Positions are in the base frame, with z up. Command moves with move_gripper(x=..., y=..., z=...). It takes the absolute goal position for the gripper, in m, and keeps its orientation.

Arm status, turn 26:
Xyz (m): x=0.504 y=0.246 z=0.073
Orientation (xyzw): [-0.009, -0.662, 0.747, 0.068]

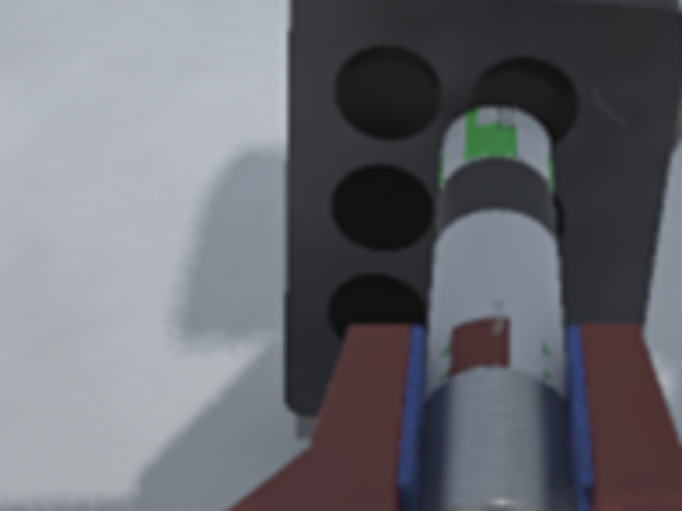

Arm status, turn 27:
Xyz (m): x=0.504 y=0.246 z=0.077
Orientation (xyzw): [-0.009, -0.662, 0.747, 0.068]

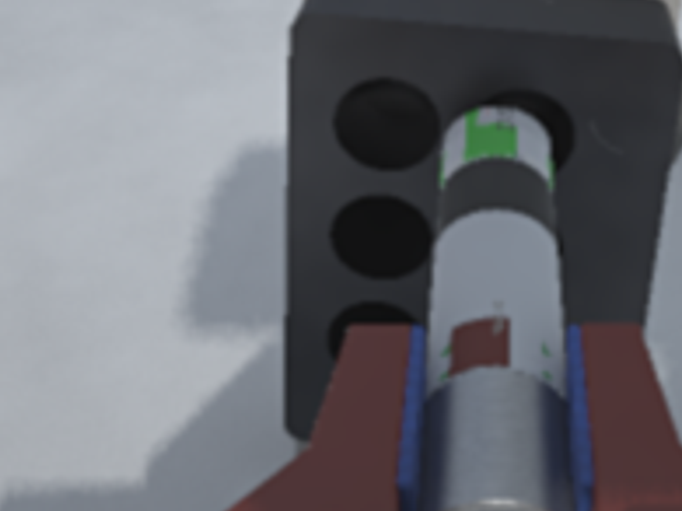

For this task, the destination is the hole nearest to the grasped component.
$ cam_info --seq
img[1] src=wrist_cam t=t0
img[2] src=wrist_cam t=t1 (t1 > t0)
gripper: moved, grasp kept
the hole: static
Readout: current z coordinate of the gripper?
0.077

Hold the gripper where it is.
move_gripper(x=0.504, y=0.246, z=0.077)
